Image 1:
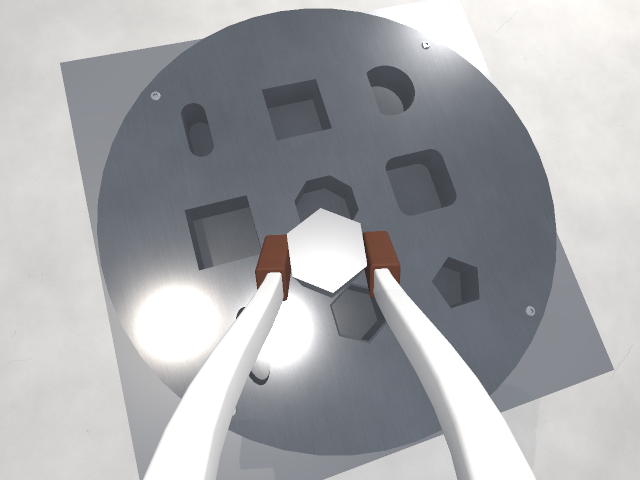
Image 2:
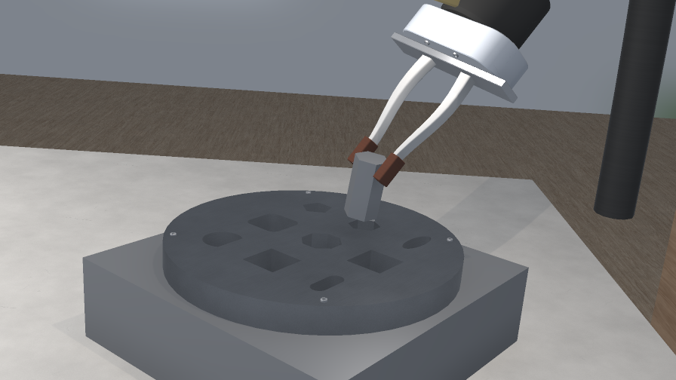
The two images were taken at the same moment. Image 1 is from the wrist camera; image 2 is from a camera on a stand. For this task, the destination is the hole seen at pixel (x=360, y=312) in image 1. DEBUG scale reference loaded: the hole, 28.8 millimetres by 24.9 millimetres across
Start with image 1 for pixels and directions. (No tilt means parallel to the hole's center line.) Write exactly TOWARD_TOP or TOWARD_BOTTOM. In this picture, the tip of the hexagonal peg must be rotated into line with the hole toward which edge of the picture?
TOWARD_BOTTOM
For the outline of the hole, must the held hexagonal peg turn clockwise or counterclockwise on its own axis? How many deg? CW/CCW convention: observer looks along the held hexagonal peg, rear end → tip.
8.4° counterclockwise
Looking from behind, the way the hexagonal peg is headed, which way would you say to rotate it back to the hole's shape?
Counterclockwise.
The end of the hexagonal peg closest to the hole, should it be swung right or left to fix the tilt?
It should be swung left.
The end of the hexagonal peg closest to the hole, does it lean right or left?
It leans right.
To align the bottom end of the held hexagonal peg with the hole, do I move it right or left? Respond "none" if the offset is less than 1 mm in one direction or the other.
Right
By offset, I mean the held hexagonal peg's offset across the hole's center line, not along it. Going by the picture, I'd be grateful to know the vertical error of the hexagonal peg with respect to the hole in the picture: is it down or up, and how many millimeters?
Up, 19.7 mm
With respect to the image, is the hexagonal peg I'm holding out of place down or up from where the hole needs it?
up
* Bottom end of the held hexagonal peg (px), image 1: (327, 266)
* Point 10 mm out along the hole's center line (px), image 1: (364, 311)
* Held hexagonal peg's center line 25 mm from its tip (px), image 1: (327, 259)
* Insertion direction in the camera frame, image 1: [-0.11, 0.22, 0.97]
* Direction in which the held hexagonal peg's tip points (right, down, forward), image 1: [0.02, 0.18, 0.98]
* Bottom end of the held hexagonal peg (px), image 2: (360, 213)
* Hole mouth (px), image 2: (364, 224)
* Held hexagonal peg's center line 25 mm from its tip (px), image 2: (366, 186)
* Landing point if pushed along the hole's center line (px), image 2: (358, 235)
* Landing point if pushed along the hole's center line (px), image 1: (322, 272)
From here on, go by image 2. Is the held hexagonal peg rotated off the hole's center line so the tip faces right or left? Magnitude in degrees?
6.5° left
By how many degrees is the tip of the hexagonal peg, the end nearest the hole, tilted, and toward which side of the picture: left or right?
6.5° to the left
